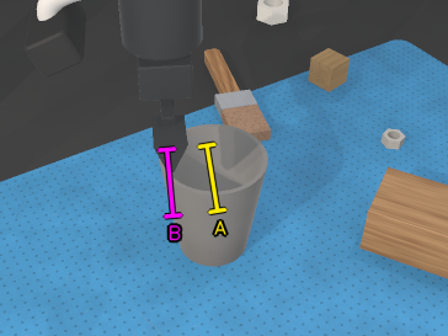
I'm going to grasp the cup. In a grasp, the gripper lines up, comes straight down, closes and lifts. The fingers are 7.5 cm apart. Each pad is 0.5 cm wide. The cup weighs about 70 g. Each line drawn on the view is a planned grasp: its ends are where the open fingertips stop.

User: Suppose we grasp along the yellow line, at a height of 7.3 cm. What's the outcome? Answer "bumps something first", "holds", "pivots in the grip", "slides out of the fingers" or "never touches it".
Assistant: bumps something first
